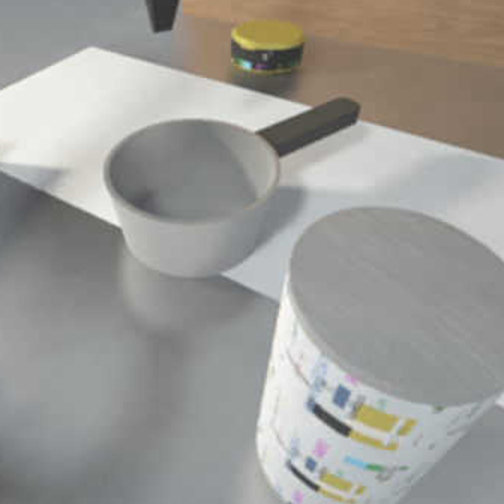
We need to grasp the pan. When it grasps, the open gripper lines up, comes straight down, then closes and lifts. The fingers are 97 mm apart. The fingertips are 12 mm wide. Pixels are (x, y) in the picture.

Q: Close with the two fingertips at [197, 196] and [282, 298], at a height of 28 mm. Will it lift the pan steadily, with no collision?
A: Yes
